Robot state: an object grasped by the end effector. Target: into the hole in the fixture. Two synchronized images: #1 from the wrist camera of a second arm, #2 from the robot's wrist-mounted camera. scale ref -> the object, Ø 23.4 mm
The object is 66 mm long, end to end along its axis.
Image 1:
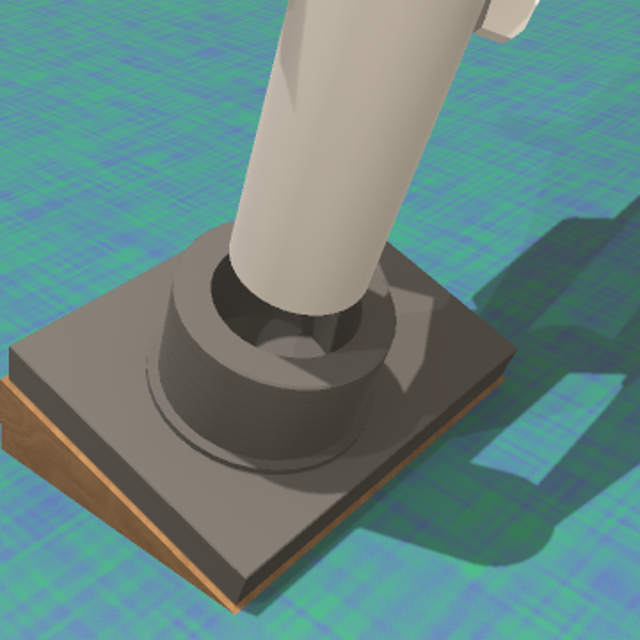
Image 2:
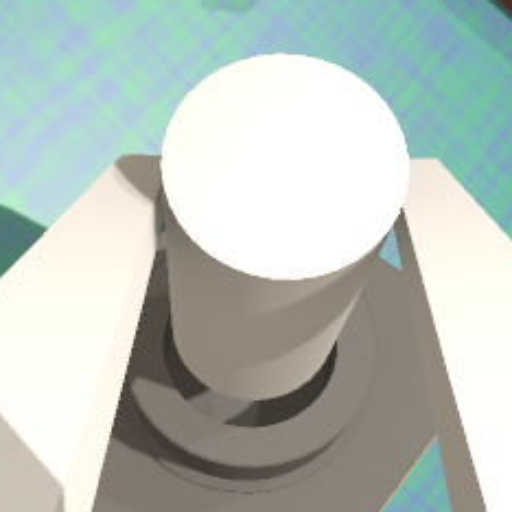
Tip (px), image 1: [300, 260]
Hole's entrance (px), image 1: [287, 297]
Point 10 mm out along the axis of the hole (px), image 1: [301, 256]
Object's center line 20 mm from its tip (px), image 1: [331, 165]
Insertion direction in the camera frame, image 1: [-0.26, 0.58, 0.77]
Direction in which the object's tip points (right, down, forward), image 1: [-0.26, 0.58, 0.77]
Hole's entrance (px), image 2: [250, 345]
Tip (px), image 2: [253, 323]
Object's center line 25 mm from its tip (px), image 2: [262, 278]
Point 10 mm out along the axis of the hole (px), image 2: [253, 330]
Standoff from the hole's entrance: 10.1 mm
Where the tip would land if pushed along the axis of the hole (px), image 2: [250, 338]
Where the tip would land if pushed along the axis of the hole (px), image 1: [287, 301]
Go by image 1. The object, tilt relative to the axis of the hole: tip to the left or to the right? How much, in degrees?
0°
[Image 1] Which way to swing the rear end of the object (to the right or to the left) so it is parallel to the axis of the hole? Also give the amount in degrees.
0°
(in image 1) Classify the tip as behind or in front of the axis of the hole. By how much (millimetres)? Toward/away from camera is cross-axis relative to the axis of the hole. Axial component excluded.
In front, 1.1 mm
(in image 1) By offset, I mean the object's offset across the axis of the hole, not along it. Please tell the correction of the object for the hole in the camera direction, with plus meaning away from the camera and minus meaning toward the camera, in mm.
+1.1 mm
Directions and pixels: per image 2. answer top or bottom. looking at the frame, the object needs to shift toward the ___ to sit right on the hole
bottom
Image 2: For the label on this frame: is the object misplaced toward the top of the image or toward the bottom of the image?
Top
